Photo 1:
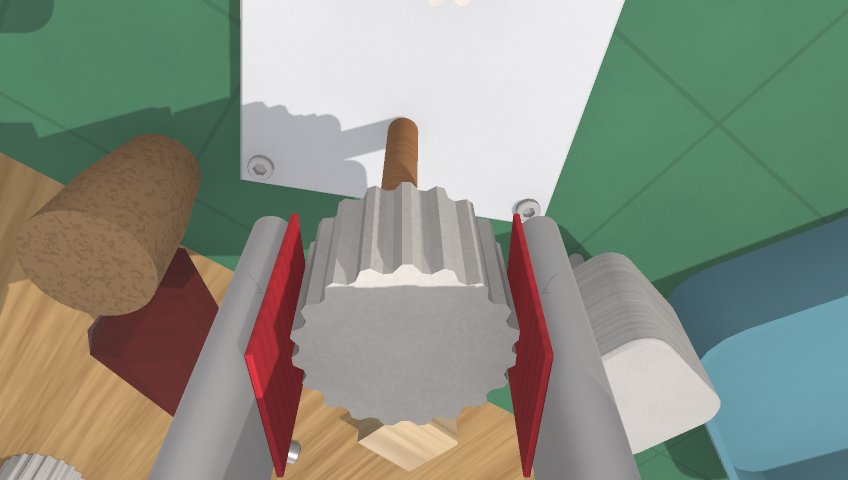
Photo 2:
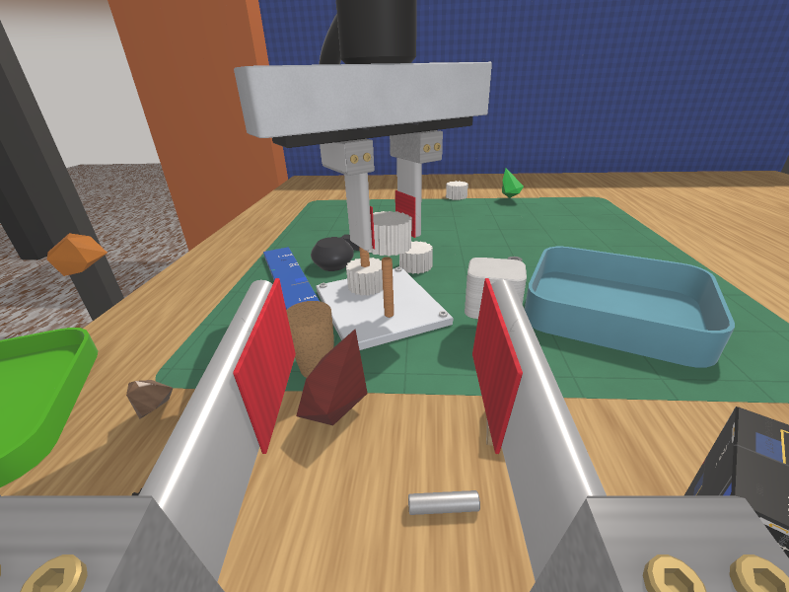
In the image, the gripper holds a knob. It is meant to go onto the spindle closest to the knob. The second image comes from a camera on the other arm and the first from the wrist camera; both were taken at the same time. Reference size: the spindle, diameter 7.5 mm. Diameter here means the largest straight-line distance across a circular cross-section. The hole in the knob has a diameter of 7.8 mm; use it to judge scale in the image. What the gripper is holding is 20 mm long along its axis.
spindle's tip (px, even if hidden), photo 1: (395, 243)
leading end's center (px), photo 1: (405, 265)
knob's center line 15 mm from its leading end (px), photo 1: (406, 328)
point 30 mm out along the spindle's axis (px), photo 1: (386, 371)
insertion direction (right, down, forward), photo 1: [0.00, -0.59, 0.81]
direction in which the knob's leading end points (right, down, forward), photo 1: [-0.03, -0.59, 0.81]
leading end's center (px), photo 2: (387, 246)
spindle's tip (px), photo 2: (386, 258)
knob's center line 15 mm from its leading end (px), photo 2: (387, 225)
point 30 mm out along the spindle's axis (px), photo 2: (384, 216)
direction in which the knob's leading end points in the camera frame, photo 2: [0.00, 0.87, 0.48]
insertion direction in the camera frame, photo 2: [0.03, 0.87, 0.50]
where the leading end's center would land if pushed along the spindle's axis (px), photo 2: (388, 257)
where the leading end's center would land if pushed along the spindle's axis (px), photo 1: (406, 238)
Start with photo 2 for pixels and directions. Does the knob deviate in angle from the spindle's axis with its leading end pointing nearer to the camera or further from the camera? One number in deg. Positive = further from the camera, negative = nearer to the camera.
-1
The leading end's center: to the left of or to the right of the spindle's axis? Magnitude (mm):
1.1 mm right
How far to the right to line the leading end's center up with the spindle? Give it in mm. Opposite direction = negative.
-1.1
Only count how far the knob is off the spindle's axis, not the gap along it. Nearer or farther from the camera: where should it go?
nearer
